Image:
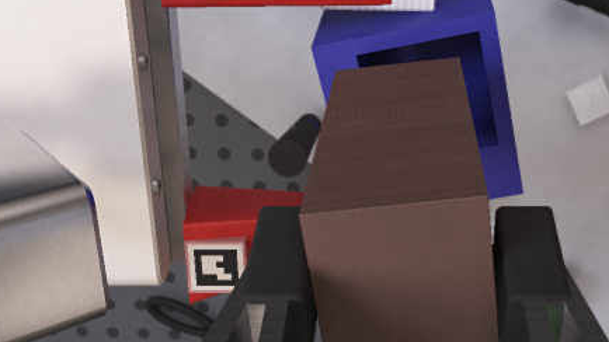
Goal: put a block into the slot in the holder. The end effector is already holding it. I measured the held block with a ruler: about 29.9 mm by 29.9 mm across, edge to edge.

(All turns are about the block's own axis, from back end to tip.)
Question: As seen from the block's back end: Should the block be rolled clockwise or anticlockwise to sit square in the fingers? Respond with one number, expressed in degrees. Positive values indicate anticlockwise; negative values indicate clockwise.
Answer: -6
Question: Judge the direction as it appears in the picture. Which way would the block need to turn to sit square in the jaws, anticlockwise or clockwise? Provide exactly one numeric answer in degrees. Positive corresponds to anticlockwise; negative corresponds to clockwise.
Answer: -6
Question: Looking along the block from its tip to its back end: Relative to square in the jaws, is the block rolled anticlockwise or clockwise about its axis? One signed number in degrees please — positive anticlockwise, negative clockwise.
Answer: -6
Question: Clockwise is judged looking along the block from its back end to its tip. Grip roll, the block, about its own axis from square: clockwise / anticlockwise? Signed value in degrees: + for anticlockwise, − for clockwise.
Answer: 6
